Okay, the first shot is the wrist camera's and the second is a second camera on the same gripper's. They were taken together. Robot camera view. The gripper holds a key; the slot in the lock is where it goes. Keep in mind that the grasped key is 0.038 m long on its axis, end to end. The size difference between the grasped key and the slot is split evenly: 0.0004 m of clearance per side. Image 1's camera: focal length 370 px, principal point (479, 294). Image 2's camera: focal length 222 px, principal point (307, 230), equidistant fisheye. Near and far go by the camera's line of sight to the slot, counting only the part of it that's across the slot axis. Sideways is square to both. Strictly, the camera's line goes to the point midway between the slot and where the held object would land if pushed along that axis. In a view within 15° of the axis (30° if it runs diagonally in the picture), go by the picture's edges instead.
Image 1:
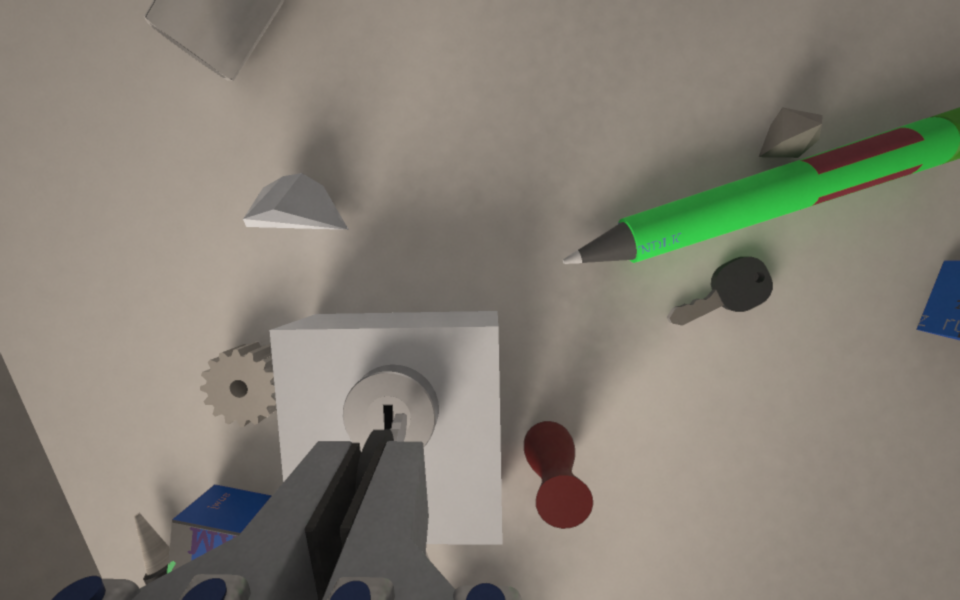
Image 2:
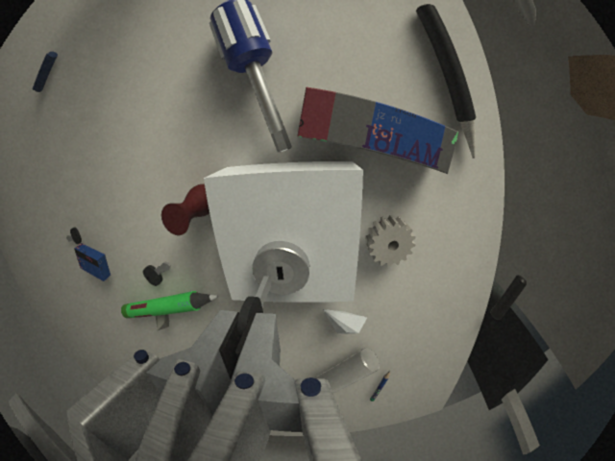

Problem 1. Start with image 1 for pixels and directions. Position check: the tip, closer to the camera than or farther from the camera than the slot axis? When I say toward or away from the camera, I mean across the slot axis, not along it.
closer
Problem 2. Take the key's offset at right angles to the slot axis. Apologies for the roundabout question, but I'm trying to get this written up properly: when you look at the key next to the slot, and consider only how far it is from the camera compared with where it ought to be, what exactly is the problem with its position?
It's too close to the camera
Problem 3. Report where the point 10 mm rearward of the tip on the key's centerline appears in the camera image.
(395, 436)
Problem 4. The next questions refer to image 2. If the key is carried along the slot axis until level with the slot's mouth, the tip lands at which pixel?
(270, 274)
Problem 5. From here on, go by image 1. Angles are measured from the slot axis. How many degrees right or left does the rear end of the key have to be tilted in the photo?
3.0° left.
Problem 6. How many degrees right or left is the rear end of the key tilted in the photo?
3.0° right.
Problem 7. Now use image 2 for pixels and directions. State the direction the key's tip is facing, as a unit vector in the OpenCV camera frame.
[0.09, -0.42, 0.90]
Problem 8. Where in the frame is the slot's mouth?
(280, 273)
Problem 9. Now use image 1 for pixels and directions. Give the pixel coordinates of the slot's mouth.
(388, 417)
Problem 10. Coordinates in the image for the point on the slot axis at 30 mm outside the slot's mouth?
(349, 479)
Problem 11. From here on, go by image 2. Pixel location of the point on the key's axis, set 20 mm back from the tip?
(257, 307)
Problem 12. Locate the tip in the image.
(268, 278)
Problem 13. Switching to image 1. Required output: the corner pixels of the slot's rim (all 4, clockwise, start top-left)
(382, 404), (392, 404), (394, 430), (384, 430)
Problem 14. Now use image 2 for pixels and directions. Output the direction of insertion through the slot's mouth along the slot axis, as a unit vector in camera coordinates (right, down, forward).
[0.03, -0.42, 0.91]
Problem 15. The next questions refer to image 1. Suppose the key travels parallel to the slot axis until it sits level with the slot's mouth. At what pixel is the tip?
(405, 414)
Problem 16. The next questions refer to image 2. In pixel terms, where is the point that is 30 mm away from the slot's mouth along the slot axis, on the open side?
(269, 319)
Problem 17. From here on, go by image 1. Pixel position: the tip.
(402, 418)
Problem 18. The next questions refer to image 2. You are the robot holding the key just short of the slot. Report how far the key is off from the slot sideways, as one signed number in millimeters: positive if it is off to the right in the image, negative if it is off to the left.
-5 mm
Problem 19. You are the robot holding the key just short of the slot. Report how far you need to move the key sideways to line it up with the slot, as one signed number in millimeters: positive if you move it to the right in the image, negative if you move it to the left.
+5 mm
